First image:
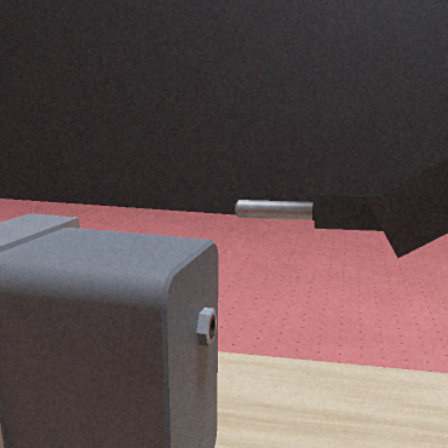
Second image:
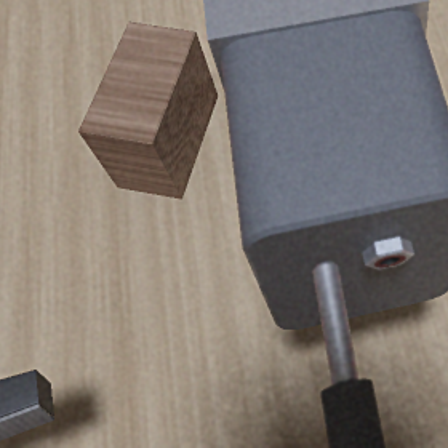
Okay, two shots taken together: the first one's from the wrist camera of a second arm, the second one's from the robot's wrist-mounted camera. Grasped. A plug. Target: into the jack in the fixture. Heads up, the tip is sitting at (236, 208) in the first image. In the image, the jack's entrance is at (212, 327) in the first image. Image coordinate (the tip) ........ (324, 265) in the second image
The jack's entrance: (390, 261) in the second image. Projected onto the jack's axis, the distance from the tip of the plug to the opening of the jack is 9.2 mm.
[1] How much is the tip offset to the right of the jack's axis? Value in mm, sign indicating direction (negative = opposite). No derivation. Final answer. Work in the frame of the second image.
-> -11
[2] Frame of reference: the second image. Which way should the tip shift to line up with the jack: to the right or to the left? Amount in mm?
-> right, 11 mm
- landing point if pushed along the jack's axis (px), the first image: (197, 205)
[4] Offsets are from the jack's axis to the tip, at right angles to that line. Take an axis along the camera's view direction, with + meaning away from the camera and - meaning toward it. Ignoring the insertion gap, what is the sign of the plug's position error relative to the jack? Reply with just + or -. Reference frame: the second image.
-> -
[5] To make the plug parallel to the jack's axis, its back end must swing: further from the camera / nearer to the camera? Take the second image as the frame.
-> further
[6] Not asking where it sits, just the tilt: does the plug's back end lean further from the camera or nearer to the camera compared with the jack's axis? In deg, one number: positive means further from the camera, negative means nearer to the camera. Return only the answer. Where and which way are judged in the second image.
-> -3
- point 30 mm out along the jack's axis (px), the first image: (322, 338)
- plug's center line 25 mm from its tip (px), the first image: (347, 212)
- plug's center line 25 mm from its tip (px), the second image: (356, 442)
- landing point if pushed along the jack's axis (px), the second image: (315, 210)
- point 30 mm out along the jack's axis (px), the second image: (427, 423)
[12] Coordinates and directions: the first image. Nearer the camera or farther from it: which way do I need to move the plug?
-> Farther from it.
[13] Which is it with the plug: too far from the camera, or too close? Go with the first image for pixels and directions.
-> Too close to the camera, 23 mm.
